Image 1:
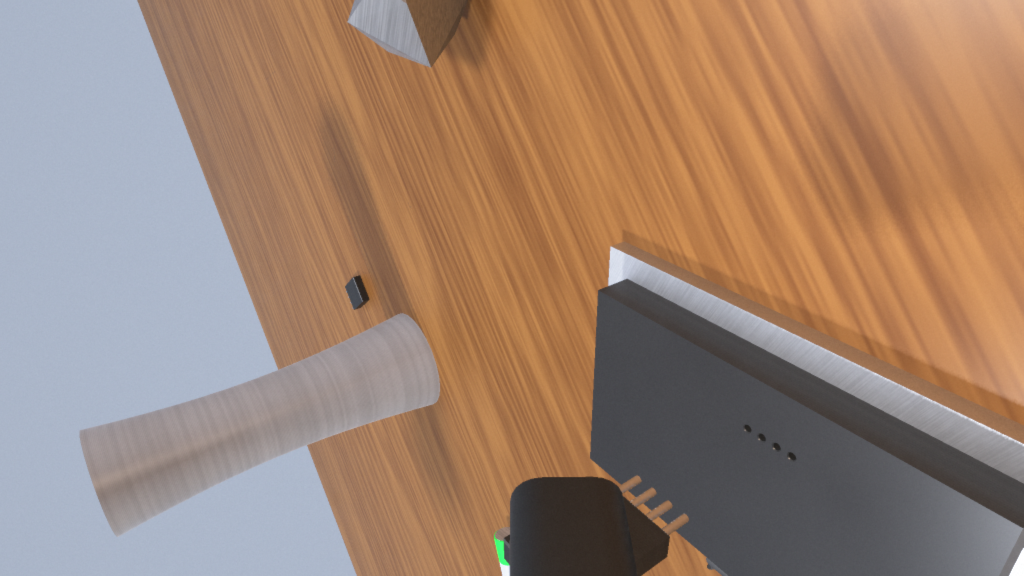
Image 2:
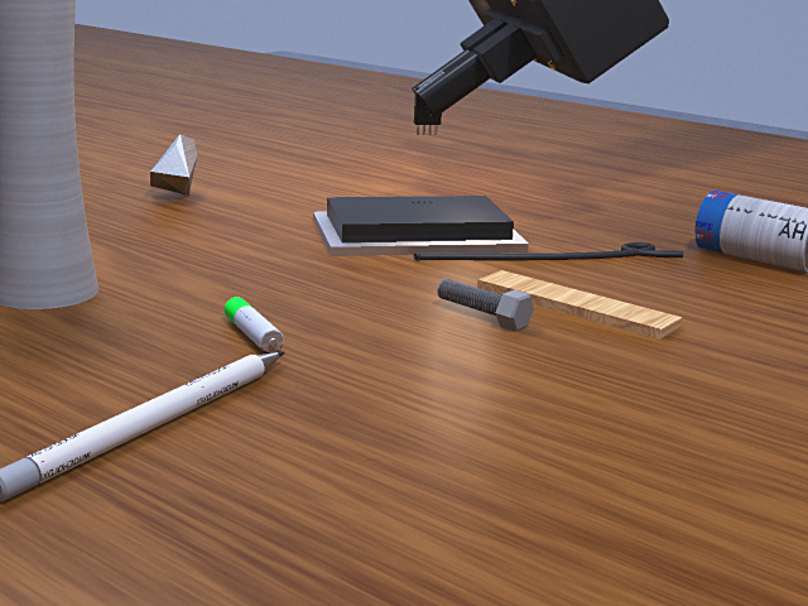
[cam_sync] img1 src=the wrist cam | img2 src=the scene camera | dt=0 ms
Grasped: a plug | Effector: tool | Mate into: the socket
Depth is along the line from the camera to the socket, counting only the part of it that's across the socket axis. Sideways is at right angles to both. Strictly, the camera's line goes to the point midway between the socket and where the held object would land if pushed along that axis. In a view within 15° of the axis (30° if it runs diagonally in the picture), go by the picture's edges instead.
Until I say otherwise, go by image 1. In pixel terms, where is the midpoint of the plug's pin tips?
[661, 497]

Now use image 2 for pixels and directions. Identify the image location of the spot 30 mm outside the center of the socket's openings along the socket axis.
[424, 150]

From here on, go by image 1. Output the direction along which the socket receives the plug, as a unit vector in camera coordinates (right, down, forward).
[0.81, -0.29, 0.50]

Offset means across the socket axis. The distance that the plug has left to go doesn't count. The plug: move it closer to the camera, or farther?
Farther

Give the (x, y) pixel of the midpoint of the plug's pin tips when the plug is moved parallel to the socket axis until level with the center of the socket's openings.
[792, 411]

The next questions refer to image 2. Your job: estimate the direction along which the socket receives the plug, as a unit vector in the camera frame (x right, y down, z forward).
[-0.04, 0.94, 0.34]

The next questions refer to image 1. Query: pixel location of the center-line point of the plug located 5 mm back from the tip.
[639, 511]

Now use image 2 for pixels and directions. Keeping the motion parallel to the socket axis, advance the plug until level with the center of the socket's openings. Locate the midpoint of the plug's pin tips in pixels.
[423, 197]

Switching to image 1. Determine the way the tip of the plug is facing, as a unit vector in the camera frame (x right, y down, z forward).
[0.81, -0.30, 0.50]

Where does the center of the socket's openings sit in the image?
[768, 442]

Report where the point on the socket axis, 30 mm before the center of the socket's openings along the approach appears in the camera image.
[668, 510]

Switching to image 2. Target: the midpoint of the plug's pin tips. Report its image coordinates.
[426, 134]

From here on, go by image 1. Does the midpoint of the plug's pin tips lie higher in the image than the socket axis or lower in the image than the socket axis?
Higher

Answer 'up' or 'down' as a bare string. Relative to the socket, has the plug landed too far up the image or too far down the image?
up

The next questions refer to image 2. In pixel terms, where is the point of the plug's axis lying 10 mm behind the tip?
[427, 117]

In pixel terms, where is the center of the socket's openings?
[421, 202]

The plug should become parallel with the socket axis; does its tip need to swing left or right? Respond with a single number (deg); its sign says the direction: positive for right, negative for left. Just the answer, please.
0

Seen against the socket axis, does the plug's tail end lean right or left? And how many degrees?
0°

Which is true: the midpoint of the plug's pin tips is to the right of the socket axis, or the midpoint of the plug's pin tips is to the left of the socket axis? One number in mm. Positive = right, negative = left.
+0.9

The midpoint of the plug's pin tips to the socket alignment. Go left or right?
Left
